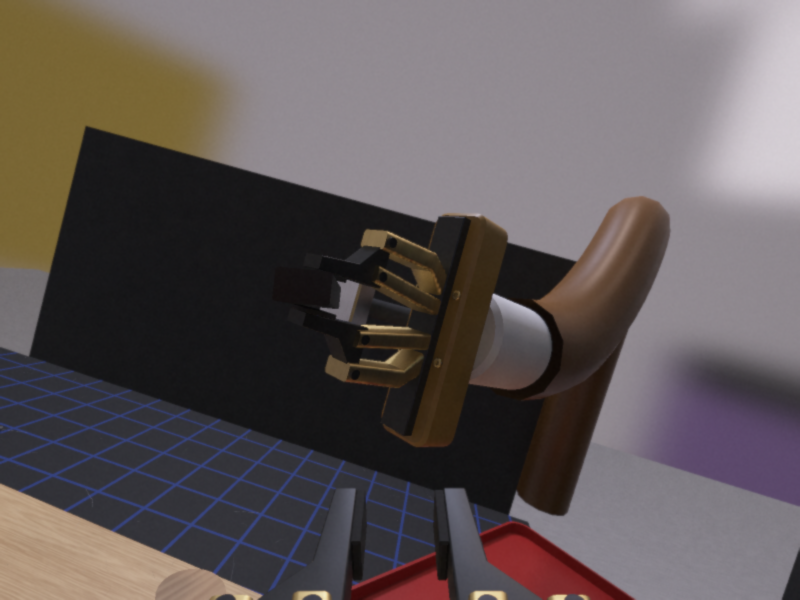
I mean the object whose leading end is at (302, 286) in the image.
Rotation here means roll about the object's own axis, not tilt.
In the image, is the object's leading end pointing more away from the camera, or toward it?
toward
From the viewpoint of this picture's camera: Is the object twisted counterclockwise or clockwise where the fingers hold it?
counterclockwise
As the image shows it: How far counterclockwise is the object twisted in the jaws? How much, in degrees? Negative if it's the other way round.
+10
